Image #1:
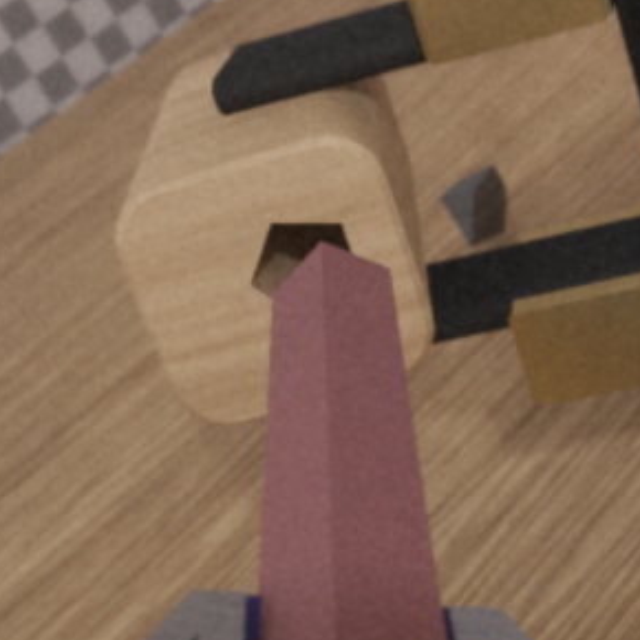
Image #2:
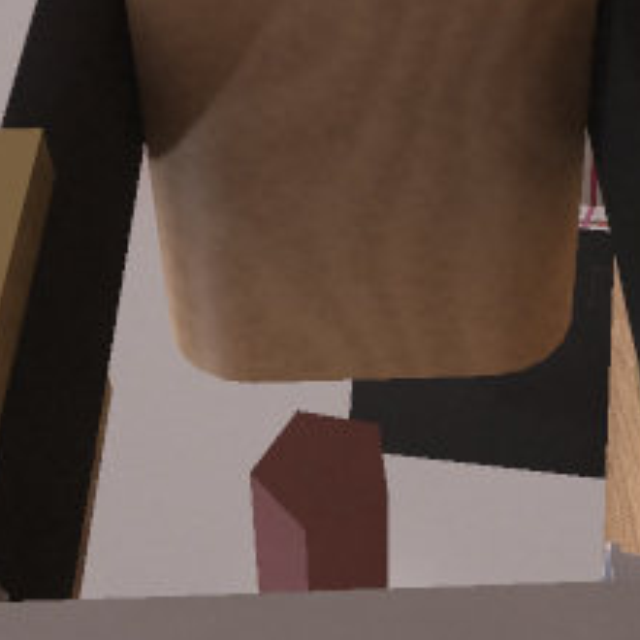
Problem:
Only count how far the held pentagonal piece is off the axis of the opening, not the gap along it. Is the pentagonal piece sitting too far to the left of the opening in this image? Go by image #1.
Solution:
No

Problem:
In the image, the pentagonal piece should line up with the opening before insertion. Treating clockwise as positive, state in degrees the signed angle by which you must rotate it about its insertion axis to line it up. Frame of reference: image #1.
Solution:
-23.0°

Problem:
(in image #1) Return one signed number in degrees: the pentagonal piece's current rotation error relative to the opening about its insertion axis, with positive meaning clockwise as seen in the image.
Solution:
23.0

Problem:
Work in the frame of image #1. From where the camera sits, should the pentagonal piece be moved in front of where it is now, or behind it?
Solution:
behind
